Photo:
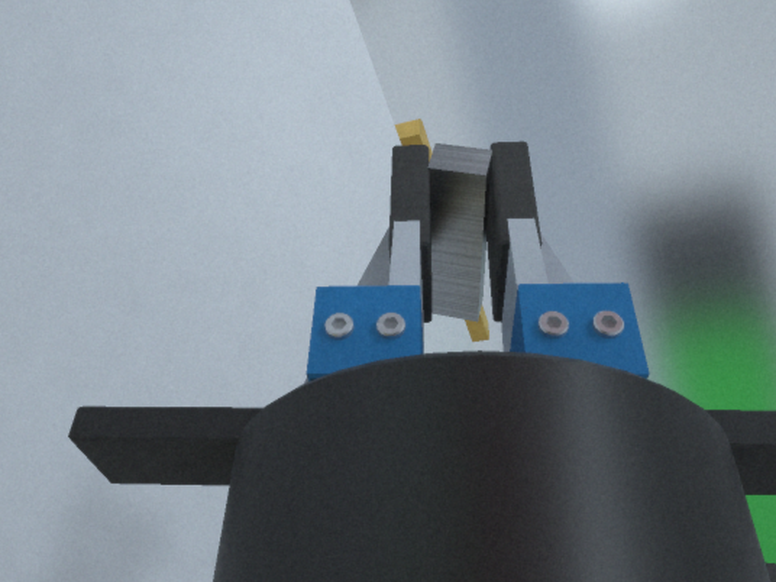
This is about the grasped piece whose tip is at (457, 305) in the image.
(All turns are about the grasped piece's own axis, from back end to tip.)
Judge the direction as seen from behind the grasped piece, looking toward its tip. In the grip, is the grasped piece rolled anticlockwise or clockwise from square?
Clockwise
